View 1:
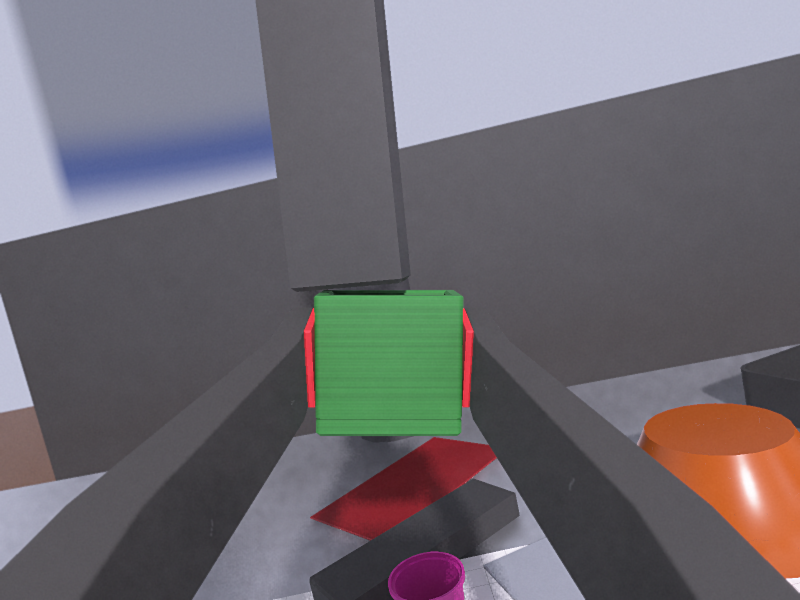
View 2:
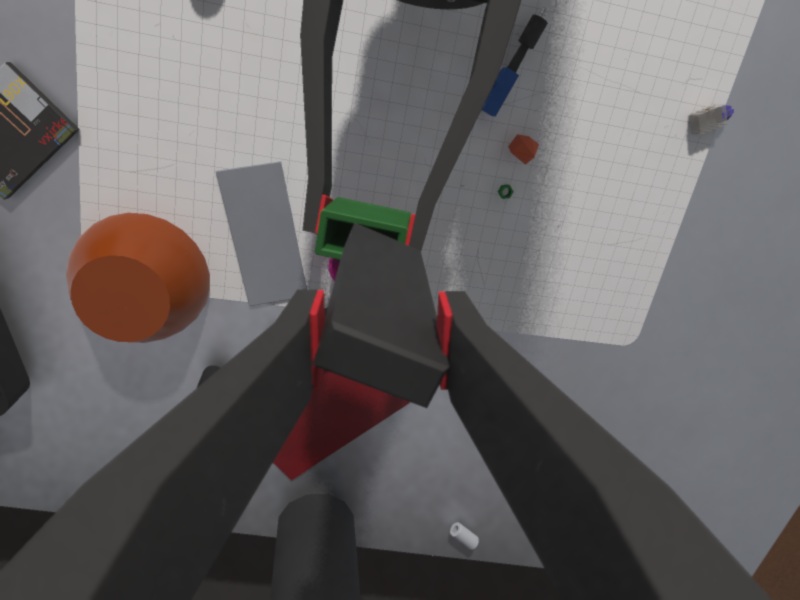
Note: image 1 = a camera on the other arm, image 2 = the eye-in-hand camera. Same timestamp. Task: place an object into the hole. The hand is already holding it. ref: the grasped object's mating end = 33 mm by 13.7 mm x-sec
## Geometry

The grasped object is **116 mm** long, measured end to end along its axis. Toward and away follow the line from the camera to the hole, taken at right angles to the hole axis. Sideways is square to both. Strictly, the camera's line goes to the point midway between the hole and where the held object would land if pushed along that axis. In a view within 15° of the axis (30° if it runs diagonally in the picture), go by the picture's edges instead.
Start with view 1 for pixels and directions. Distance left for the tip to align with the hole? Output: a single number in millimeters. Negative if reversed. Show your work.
Tip at (352, 285), hole at (388, 292)
Gap along the axis ≈ 1.9 mm
Pushed straight in, it lands at (352, 292)
Its miss has a component of 36.5 px left
Scale that way ≈ 3.4 px/mm
Offset = 36.5 / 3.4 = 10.7 mm
Final answer: -10.7
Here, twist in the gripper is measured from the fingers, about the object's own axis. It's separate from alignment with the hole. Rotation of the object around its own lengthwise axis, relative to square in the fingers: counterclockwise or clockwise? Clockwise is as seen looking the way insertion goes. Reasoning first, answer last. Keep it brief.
Across its tip, its midline runs from (303, 289) to (402, 281)
Square in the fingers, that would run from (300, 291) to (402, 280)
So it's rolled about 23° clockwise
Final answer: Clockwise
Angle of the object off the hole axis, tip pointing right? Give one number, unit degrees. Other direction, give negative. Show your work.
Tip at (352, 285)
50 mm back along its center line: (333, 111)
If it were straight, that would be at (350, 110)
The difference has a component of 17.9 px left
At about 3.51 px/mm, that's 17.9 / 3.51 = 5.1 mm
Its tail end leans asin(5.1 / 50) = 6° that way, so its tip points right
Final answer: 6
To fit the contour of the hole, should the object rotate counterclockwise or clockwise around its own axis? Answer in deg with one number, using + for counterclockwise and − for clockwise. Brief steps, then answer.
Across its tip, its midline runs from (303, 289) to (402, 281)
Matched to the hole, that would run from (300, 291) to (403, 280)
So it's rolled about 13° clockwise
Final answer: 13
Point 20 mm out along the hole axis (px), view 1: (388, 223)
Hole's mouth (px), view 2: (360, 241)
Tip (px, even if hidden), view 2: (382, 249)
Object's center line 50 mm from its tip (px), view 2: (381, 284)
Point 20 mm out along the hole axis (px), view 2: (353, 252)
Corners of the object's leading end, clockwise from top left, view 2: (356, 225), (416, 251), (407, 272), (347, 247)
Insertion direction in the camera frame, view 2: [0.09, -0.34, 0.94]
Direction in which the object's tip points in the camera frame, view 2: [-0.01, -0.35, 0.94]
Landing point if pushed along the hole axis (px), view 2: (382, 248)
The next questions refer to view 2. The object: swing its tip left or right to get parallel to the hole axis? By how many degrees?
Right, 6°
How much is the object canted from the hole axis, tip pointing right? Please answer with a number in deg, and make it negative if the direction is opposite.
-6
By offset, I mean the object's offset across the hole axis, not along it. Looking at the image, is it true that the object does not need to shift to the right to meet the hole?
Yes
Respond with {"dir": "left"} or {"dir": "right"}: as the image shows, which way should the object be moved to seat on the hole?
{"dir": "left"}
